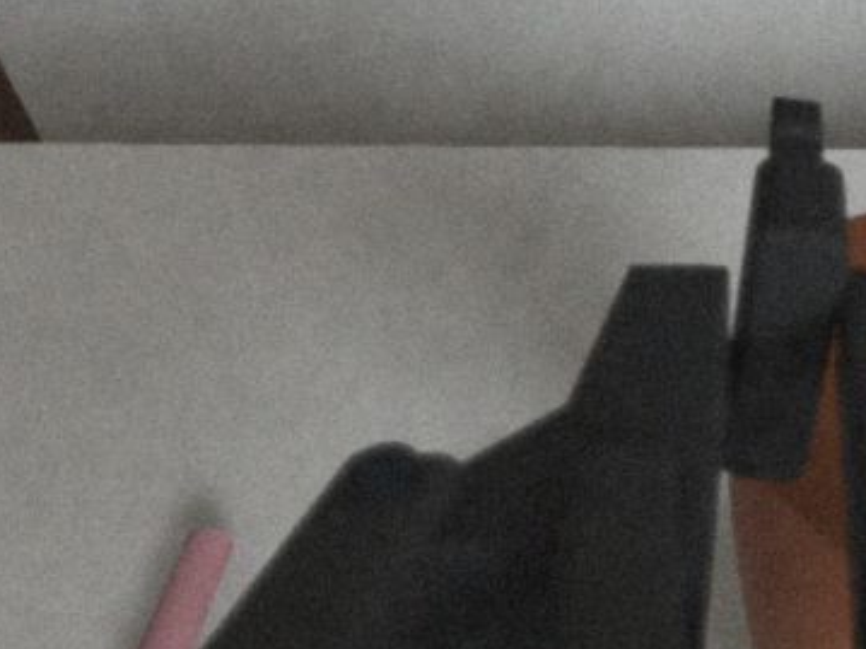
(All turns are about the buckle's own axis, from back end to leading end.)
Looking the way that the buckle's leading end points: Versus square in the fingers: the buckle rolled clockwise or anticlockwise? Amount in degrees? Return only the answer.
Clockwise, 7°
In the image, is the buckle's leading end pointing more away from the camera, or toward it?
Away
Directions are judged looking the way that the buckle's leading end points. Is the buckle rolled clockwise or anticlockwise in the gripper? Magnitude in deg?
Clockwise, 7°
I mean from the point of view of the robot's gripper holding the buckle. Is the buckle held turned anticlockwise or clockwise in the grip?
Clockwise
